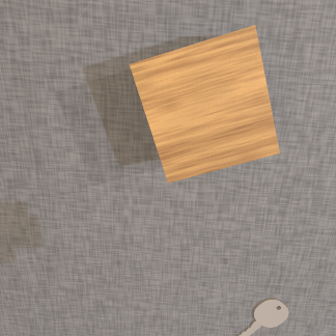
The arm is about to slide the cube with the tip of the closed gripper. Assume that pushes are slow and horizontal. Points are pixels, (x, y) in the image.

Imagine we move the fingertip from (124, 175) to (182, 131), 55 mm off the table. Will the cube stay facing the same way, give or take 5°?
Yes.
